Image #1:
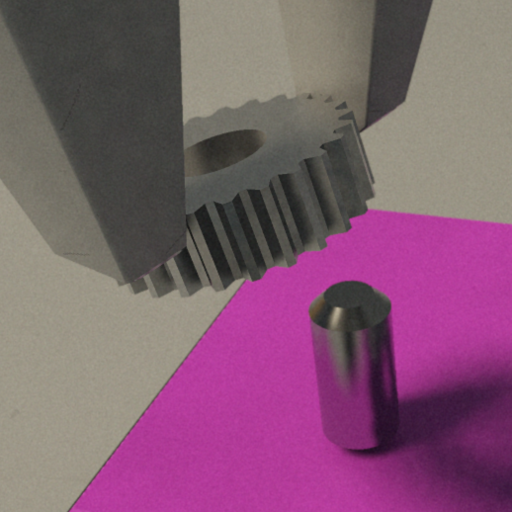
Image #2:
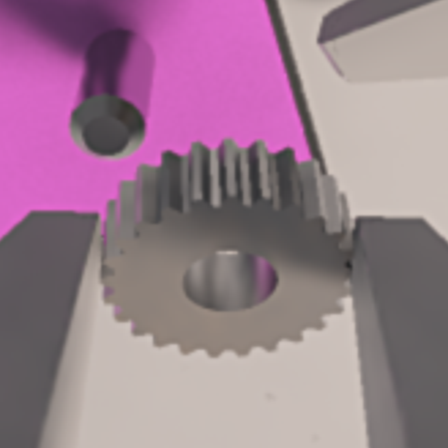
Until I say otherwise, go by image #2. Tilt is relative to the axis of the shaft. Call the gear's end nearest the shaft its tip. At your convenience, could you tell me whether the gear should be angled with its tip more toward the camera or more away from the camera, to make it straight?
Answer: Away

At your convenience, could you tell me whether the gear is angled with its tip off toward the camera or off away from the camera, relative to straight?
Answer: Toward

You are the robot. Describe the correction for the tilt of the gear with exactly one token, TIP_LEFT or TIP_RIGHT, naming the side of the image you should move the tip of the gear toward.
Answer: TIP_RIGHT

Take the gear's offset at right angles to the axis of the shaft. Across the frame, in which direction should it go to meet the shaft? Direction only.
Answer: left

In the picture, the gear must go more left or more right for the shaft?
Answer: More left

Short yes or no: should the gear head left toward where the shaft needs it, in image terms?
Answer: Yes
